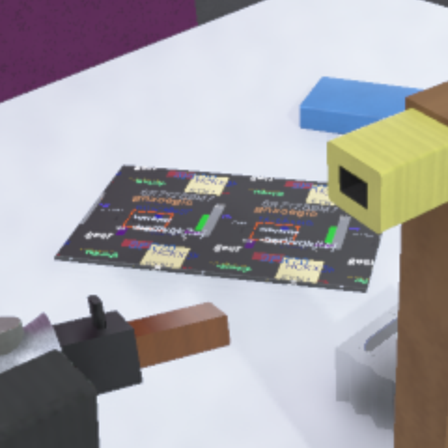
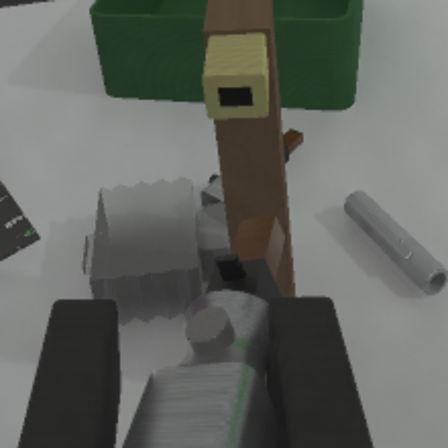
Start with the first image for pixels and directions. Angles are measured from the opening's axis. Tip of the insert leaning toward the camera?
Yes

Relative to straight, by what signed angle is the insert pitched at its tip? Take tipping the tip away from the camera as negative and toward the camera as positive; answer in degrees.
+3.1°

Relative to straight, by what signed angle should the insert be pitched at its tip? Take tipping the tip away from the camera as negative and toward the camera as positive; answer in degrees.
-3.1°

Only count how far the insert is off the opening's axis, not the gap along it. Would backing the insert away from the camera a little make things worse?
Yes

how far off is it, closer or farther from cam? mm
farther, 1.7 mm

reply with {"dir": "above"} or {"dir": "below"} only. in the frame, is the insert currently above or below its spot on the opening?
{"dir": "below"}

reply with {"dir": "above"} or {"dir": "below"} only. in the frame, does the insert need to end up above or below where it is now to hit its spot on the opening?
{"dir": "above"}

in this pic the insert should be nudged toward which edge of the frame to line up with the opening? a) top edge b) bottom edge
a

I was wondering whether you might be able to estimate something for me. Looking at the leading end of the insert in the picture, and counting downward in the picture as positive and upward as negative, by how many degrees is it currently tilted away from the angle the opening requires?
+11.0°

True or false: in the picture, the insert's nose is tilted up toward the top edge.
False

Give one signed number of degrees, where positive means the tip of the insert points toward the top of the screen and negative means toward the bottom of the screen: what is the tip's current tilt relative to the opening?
-11.0
